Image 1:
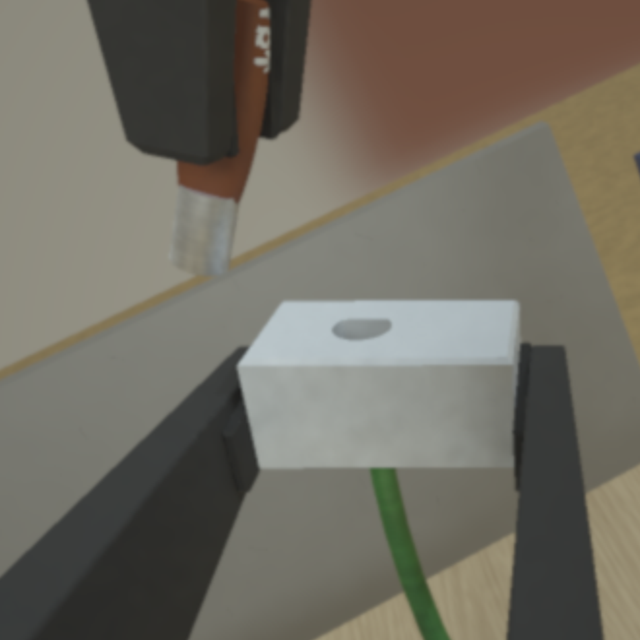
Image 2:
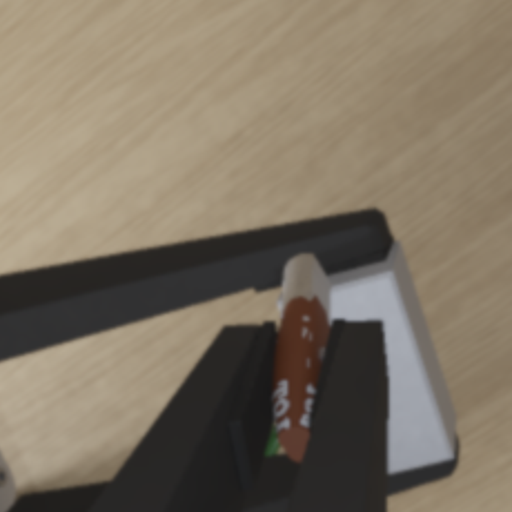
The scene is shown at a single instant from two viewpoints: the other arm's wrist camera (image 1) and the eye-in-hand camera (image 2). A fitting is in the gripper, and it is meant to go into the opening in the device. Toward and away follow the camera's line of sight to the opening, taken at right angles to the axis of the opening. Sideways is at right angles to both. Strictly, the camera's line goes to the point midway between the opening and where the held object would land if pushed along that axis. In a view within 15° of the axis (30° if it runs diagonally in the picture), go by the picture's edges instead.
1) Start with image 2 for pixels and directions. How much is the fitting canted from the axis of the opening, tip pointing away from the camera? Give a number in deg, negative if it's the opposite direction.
-15

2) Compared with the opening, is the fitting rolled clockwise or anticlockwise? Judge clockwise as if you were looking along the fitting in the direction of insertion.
Anticlockwise

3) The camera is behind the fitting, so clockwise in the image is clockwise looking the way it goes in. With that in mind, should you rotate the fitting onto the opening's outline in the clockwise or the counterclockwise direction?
Rotate it in the clockwise direction.

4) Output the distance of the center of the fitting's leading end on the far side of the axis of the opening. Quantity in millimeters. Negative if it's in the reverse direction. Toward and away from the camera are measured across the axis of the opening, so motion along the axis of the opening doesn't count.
-17.8

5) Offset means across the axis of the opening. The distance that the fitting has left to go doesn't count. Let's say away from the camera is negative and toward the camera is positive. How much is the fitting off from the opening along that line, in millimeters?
+17.8 mm

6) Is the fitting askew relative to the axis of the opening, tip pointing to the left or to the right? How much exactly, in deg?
12° left

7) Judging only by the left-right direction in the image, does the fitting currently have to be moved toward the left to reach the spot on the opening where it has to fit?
No

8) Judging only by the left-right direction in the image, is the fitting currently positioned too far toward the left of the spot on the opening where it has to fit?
Yes
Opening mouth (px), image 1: (362, 327)
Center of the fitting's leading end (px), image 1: (199, 263)
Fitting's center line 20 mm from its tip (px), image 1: (218, 132)
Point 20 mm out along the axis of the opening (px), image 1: (345, 199)
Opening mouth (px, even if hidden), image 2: (362, 365)
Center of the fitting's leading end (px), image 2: (309, 272)
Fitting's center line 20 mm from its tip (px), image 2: (305, 355)
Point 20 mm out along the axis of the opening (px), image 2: (348, 416)
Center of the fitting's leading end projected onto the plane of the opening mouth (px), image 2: (319, 252)
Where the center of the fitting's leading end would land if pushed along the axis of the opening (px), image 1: (214, 328)

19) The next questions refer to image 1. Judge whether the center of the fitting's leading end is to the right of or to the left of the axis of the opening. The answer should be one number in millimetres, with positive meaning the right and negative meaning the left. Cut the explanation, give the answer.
-21.3

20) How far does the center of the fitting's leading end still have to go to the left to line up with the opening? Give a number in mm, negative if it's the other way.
-21.3
